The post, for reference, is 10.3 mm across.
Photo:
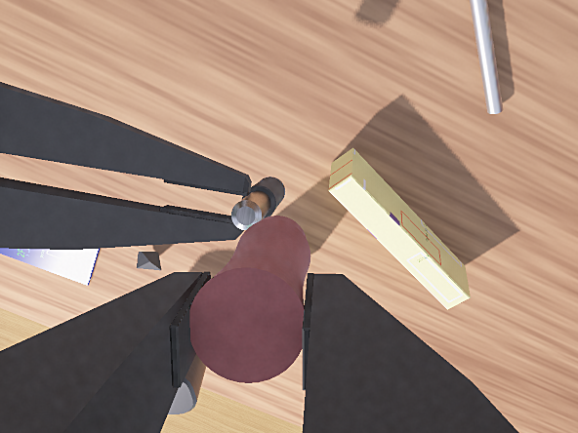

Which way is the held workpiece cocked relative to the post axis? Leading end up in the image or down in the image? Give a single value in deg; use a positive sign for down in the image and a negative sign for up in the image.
0
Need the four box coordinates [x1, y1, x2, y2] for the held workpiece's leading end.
[247, 215, 307, 274]
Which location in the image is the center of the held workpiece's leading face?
(277, 245)
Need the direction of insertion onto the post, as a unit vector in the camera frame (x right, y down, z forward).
[0.06, -0.12, 0.99]
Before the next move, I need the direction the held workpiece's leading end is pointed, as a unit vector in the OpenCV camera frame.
[0.05, -0.13, 0.99]
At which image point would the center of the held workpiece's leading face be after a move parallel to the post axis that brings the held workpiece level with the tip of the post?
(282, 233)
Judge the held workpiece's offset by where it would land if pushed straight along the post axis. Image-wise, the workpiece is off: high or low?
Low
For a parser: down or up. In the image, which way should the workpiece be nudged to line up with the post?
up
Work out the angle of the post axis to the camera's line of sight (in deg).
10°
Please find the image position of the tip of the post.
(245, 215)
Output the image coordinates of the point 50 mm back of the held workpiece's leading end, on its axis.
(263, 281)
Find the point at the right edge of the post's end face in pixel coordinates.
(255, 216)
